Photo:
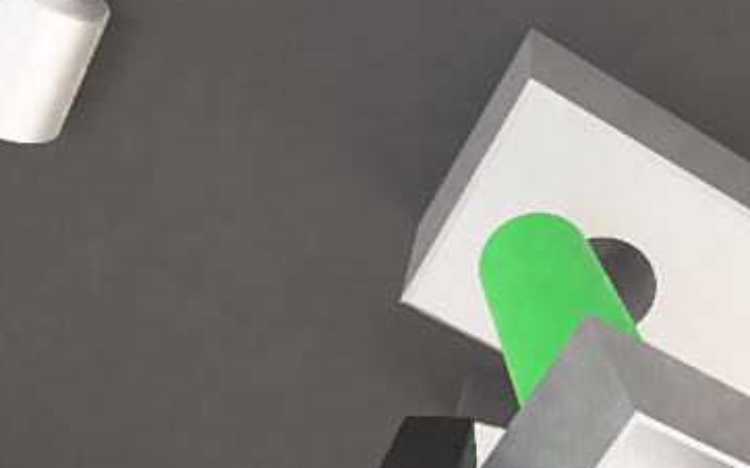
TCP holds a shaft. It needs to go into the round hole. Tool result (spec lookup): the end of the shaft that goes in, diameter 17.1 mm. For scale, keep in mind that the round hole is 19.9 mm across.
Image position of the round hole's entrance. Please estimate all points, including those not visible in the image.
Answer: [601, 288]
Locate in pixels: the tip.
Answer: [533, 261]
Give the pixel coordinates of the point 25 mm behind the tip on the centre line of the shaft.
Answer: [566, 335]
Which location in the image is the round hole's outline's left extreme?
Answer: [546, 291]
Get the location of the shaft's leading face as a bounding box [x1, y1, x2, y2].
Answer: [490, 220, 575, 300]
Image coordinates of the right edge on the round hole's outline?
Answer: [656, 285]
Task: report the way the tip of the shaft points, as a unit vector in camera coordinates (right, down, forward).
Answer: [-0.23, -0.49, 0.84]
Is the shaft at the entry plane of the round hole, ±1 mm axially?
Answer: no
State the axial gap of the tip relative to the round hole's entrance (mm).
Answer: 26
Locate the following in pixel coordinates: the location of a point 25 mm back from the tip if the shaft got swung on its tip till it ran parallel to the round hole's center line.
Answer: [532, 339]
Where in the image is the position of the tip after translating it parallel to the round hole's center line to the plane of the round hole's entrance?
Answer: [534, 199]
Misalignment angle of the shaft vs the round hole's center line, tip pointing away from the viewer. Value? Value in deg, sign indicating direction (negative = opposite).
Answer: 0
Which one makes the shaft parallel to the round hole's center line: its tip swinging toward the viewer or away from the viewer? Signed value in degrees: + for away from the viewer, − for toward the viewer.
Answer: 0
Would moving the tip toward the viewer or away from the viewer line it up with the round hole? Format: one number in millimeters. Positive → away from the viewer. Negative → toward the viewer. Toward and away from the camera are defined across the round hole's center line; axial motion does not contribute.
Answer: 17
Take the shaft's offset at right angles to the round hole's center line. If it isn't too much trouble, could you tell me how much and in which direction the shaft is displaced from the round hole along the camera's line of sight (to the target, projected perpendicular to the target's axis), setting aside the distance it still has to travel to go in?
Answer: 17 mm toward the camera
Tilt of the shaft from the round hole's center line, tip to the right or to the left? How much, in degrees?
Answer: 10° left
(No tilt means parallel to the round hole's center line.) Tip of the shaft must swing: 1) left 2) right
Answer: 2
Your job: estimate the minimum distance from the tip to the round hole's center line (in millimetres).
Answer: 21
